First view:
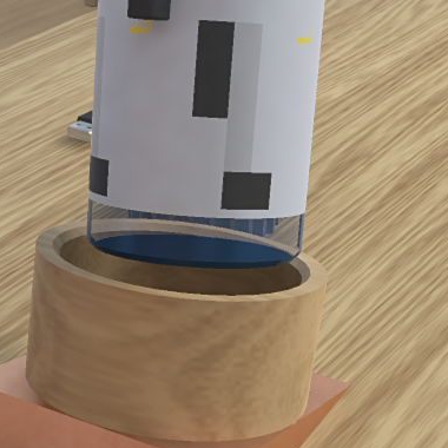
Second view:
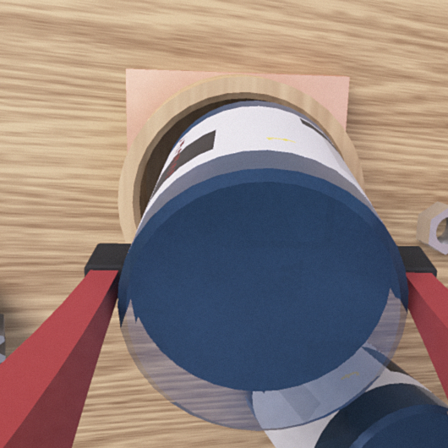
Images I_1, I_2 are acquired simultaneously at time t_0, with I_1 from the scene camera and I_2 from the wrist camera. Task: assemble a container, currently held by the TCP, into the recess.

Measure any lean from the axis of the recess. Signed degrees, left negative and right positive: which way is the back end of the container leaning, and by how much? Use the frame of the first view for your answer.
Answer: -3°

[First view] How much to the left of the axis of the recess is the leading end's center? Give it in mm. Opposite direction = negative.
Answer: -2.9

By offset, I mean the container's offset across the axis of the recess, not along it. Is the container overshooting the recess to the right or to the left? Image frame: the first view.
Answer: right

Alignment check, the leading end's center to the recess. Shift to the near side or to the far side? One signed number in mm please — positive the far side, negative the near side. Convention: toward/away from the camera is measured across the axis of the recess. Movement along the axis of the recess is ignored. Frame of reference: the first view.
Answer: 4.8

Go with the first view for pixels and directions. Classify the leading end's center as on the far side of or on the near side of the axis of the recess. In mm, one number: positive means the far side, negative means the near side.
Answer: -4.8

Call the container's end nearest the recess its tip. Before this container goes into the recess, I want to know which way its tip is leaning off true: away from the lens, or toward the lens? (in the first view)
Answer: Toward the lens
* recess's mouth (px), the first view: (181, 255)
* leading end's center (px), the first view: (192, 250)
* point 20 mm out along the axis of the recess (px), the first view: (190, 184)
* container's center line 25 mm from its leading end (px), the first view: (199, 157)
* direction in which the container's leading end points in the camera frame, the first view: [-0.06, 0.97, 0.22]
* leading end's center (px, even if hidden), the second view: (253, 192)
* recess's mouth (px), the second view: (243, 204)
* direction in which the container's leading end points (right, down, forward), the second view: [-0.02, -0.37, 0.93]
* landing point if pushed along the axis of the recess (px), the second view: (252, 190)
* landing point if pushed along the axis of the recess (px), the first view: (191, 261)

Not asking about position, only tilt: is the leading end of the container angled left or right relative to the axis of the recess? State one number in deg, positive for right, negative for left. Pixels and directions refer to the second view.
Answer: 4

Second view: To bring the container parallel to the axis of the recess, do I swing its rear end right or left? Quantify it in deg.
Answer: right, 4°
